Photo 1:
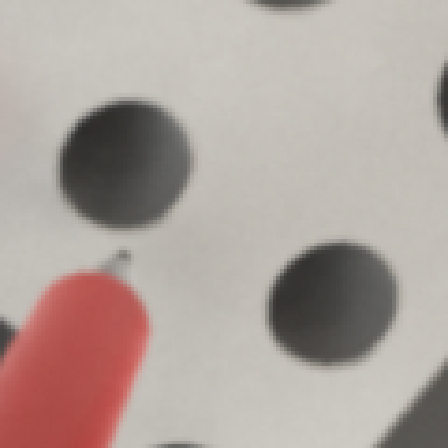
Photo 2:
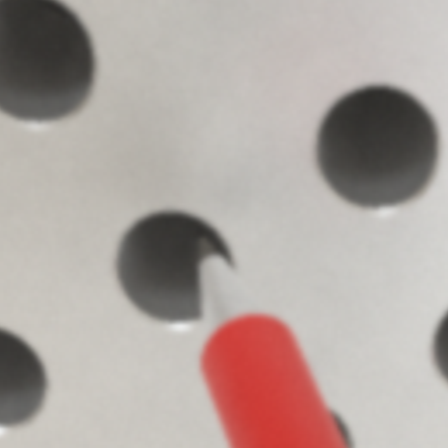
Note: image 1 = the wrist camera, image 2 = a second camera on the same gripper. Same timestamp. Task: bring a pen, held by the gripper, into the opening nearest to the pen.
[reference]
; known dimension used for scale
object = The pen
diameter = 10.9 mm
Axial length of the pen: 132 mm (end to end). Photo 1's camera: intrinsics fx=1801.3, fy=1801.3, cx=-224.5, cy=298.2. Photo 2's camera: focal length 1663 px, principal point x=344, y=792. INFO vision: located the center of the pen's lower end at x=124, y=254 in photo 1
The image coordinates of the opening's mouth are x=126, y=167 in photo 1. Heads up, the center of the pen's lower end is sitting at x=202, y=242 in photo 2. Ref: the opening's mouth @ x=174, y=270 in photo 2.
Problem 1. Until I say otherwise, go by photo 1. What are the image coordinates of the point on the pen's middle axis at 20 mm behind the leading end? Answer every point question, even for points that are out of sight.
x=96, y=315
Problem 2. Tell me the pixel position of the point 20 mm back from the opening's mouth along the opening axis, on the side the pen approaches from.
x=165, y=221
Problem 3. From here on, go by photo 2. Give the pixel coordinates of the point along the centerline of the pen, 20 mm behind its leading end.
x=241, y=339
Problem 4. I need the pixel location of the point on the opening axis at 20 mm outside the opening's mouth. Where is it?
x=159, y=345
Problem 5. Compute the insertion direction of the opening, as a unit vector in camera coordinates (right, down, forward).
[0.00, -0.65, 0.76]
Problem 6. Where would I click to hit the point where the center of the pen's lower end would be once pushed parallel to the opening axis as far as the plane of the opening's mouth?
x=205, y=219
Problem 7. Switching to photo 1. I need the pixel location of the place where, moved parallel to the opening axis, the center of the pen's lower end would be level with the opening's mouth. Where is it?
x=112, y=235
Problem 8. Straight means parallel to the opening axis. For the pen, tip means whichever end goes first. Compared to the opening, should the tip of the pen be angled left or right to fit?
Left.
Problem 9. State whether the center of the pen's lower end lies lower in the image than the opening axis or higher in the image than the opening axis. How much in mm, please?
7.5 mm lower
